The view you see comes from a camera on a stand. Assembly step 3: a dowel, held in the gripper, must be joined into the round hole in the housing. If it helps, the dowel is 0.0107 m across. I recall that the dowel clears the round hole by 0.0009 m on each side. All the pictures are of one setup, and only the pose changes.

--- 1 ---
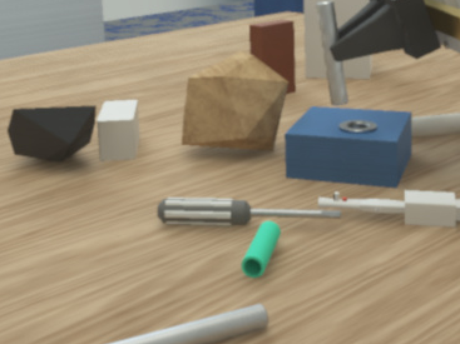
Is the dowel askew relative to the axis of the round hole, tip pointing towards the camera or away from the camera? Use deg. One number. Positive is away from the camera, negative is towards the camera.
-4
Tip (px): (339, 103)
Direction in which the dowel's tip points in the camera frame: [0.16, 0.98, 0.10]

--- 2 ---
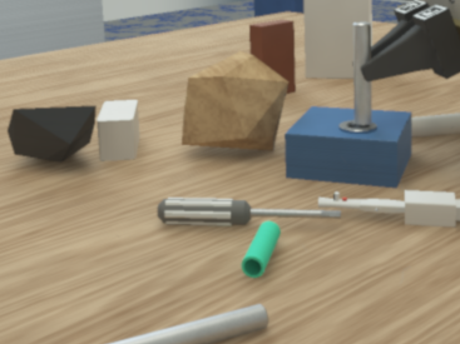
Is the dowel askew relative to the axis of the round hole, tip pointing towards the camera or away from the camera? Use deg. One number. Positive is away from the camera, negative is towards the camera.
-3
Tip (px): (363, 123)
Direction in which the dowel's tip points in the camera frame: [0.04, 0.99, 0.13]

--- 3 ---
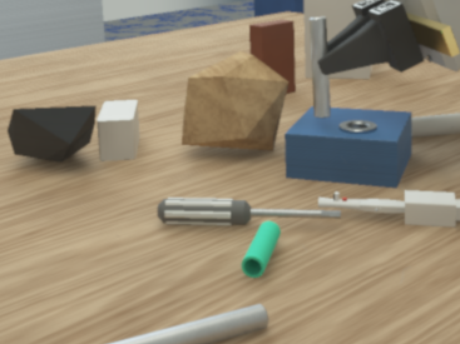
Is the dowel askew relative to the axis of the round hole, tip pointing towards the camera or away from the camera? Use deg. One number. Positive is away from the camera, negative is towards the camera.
-6
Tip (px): (322, 116)
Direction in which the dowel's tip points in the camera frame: [0.06, 0.99, 0.08]

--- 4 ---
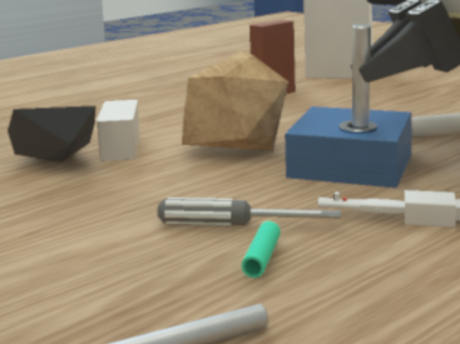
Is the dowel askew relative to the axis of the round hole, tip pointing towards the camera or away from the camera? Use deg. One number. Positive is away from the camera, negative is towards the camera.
3
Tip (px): (360, 124)
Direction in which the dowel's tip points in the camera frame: [0.04, 0.97, 0.24]

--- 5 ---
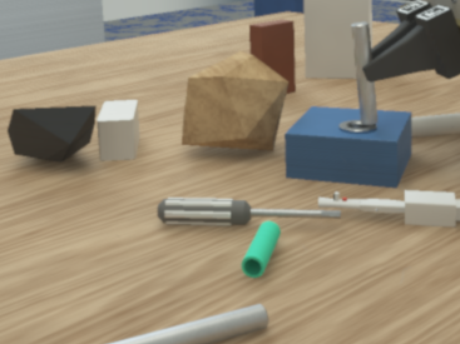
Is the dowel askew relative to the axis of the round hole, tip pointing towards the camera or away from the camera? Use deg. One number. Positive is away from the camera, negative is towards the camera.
0
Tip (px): (369, 123)
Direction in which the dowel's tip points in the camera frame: [0.13, 0.98, 0.17]

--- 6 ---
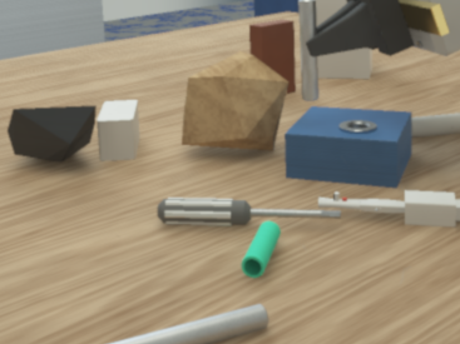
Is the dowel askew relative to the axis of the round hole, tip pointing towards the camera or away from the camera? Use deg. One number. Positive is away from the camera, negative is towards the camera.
-1
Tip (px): (310, 98)
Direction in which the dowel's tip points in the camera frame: [0.06, 0.98, 0.17]

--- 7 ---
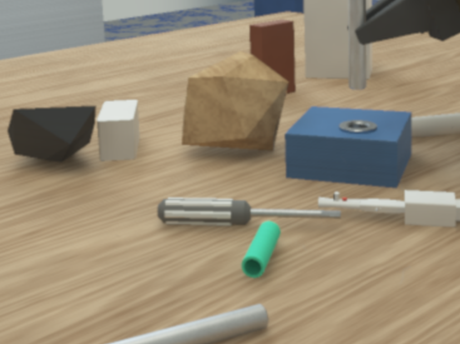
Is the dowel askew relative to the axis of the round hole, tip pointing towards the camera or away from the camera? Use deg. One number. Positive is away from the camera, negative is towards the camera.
0
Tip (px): (357, 87)
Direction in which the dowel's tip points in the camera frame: [0.04, 0.98, 0.19]

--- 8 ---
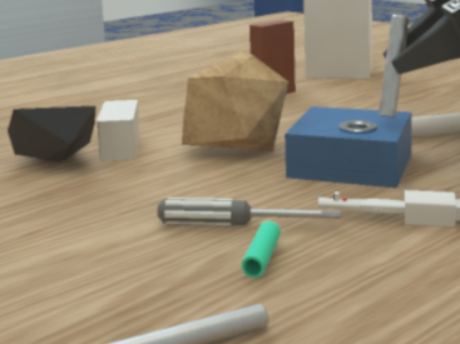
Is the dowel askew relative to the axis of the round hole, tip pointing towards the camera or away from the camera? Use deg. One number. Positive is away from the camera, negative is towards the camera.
-14
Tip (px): (387, 116)
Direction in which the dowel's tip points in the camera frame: [-0.14, 0.99, -0.01]
